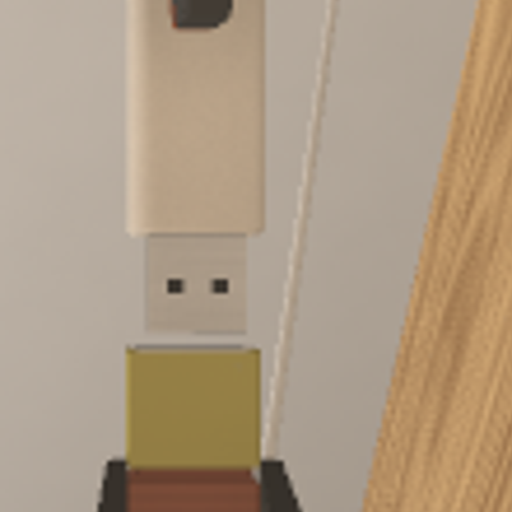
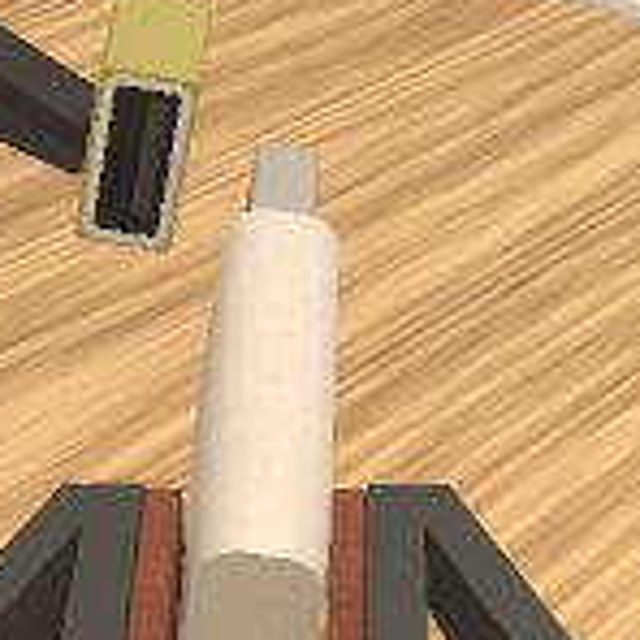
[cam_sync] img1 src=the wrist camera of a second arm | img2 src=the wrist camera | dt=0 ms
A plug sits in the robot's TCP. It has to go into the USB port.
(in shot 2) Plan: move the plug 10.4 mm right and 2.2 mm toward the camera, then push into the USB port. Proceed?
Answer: No. That move goes the wrong way. Shift the plug 10.4 mm left and 2.2 mm toward the camera. Then slide it straight in.

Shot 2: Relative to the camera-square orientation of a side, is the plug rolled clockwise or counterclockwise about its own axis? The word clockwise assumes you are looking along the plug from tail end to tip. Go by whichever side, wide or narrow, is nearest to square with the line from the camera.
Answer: Clockwise

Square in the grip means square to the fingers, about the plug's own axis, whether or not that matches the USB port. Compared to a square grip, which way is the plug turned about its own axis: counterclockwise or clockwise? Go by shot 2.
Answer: Clockwise
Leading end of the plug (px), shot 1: [196, 332]
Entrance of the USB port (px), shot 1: [190, 348]
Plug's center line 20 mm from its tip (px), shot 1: [196, 170]
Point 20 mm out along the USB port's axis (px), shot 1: [190, 172]
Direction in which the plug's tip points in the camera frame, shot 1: [0.00, 1.00, -0.01]
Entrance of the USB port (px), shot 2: [136, 162]
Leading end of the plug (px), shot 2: [275, 215]
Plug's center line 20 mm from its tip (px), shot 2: [263, 380]
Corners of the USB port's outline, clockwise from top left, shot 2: [115, 82], [182, 94], [156, 238], [91, 227]
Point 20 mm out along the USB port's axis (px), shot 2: [109, 321]
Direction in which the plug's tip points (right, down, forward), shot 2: [0.01, -0.49, 0.87]
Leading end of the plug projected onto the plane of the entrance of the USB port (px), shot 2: [276, 204]
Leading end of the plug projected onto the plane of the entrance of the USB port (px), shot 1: [196, 344]
